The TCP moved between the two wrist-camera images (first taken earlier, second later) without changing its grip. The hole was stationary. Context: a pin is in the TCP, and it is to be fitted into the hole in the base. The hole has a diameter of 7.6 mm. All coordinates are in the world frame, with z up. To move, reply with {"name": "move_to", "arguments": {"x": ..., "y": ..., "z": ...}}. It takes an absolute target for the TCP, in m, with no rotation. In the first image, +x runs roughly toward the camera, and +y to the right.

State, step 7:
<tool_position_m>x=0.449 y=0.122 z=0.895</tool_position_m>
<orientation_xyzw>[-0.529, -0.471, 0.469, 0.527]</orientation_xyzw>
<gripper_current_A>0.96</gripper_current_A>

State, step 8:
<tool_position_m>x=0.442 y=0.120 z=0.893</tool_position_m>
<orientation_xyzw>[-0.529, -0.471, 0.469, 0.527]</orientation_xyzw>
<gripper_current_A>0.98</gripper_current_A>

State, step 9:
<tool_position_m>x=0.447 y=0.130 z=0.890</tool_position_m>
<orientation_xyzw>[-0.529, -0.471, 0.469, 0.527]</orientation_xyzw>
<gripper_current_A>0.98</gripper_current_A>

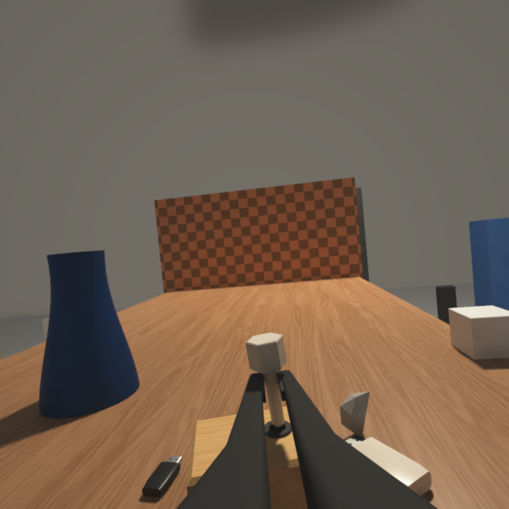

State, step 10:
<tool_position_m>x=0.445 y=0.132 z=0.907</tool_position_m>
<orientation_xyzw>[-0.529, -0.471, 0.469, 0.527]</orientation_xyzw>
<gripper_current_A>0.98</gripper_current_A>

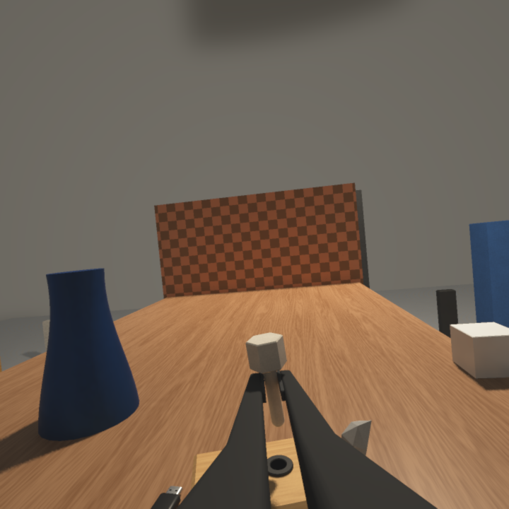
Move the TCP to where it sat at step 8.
{"name": "move_to", "arguments": {"x": 0.442, "y": 0.120, "z": 0.893}}
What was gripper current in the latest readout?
0.98 A
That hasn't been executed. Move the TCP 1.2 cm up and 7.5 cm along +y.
{"name": "move_to", "arguments": {"x": 0.445, "y": 0.207, "z": 0.919}}
